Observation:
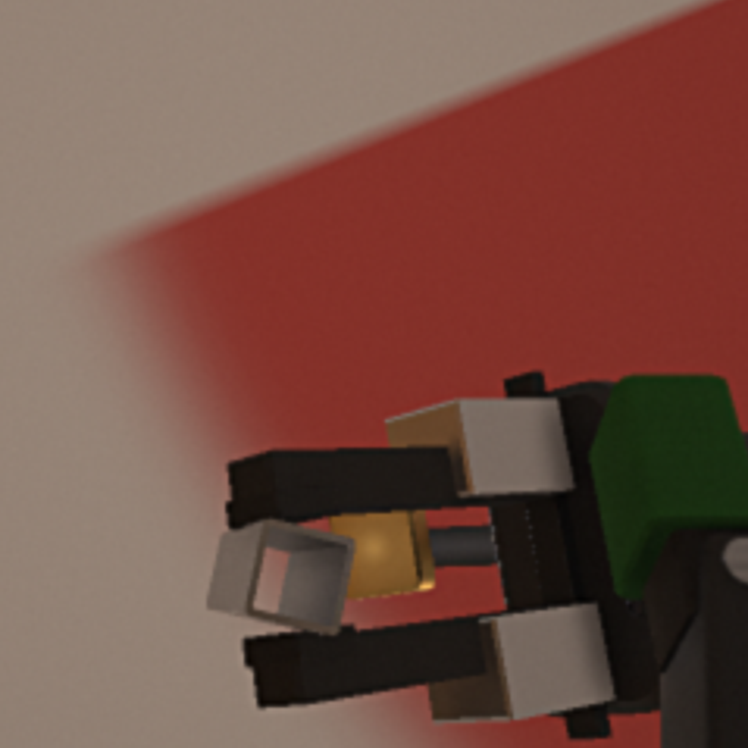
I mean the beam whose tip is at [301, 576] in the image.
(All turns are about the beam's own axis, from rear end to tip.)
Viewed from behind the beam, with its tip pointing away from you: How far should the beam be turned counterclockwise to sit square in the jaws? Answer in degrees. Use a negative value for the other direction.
-19.5
